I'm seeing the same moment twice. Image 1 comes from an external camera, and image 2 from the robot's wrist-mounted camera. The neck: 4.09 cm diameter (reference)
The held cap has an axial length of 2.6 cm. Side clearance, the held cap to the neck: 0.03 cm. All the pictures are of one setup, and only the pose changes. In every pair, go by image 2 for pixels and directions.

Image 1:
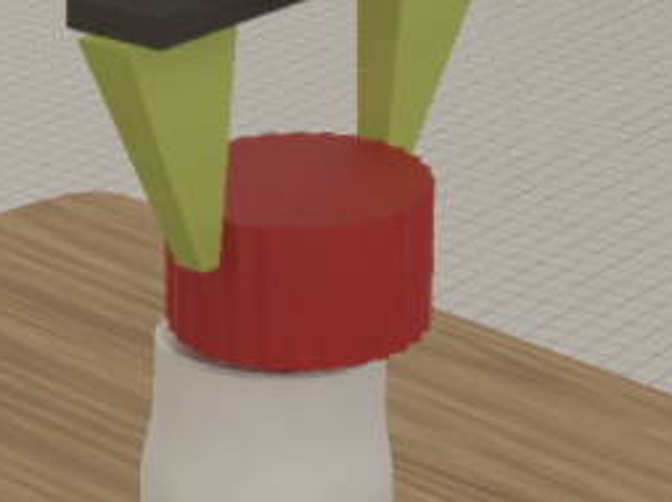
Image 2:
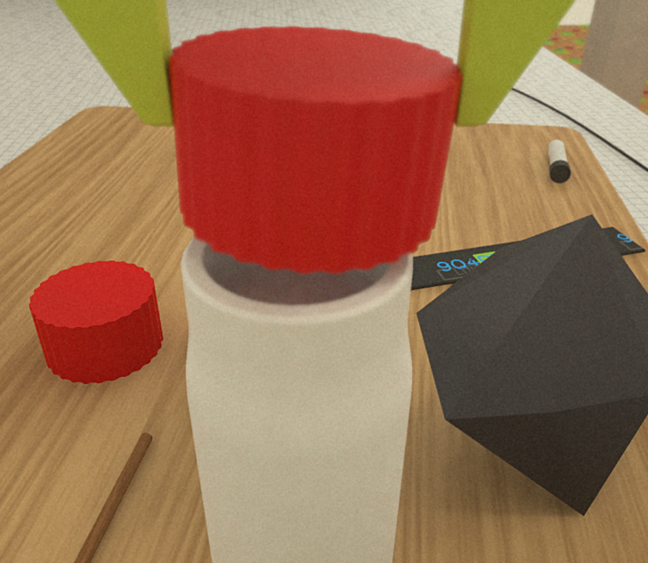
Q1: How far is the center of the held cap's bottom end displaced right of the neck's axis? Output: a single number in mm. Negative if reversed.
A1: 2.2

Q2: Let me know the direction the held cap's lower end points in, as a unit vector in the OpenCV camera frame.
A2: [-0.06, 0.84, 0.55]

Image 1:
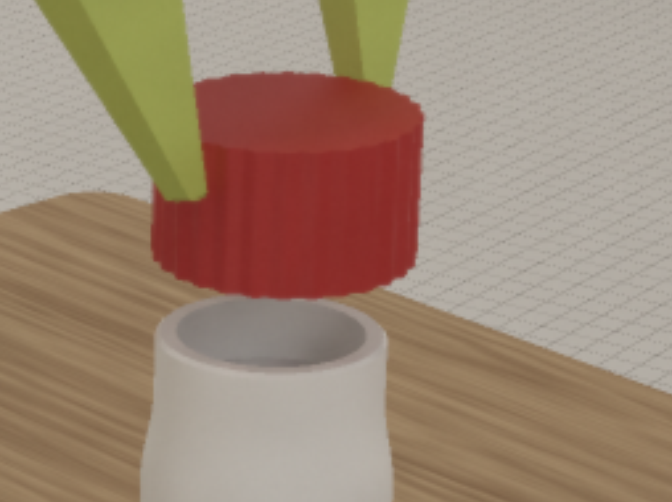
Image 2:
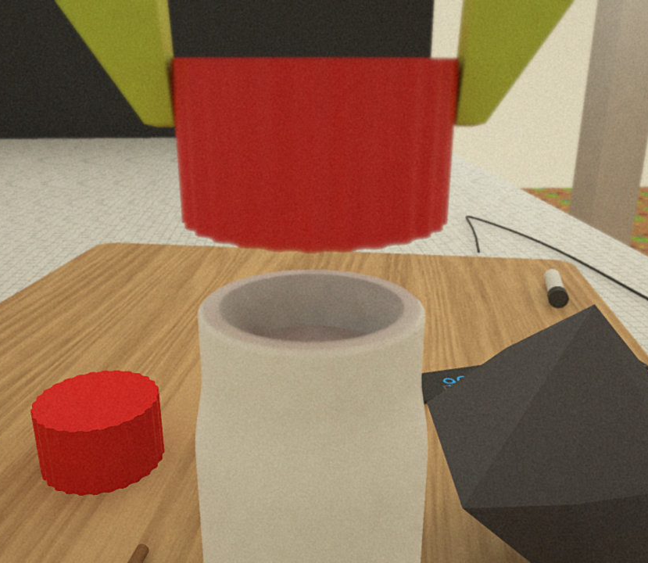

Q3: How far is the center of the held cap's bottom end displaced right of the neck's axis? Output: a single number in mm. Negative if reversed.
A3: 0.6

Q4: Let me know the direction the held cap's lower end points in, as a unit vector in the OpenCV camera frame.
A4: [0.00, 0.94, 0.33]
